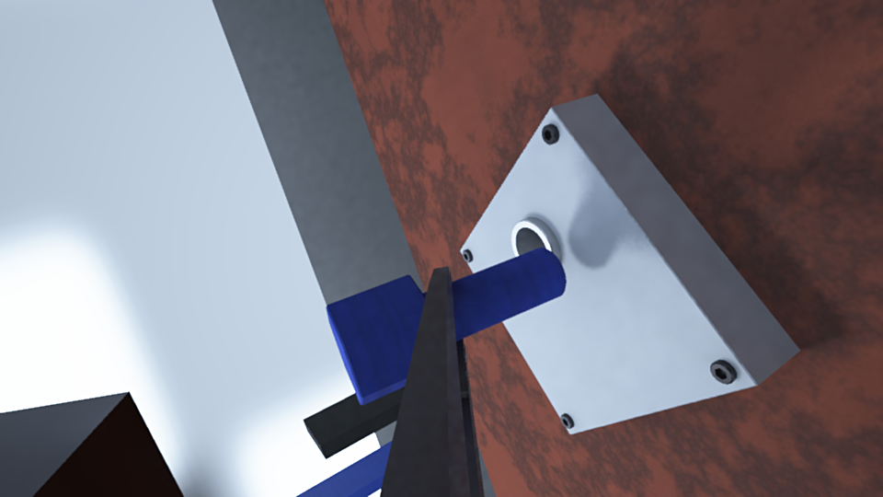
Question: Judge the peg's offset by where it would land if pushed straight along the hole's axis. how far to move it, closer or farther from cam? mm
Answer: farther, 15.5 mm
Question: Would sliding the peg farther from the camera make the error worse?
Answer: No
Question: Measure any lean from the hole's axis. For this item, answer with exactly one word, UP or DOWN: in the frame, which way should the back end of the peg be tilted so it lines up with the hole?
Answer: DOWN
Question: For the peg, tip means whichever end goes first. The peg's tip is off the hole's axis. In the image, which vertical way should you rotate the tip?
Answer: Up
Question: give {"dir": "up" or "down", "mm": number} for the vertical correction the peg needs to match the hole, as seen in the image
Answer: {"dir": "up", "mm": 8.9}
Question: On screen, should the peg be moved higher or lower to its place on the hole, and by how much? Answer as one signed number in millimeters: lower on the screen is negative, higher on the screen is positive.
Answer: +8.9 mm
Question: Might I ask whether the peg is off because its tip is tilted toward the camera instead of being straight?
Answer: Yes
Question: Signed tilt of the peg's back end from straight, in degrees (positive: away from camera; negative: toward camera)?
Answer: +8°
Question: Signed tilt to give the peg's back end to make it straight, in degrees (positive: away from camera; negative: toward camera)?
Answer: -8°
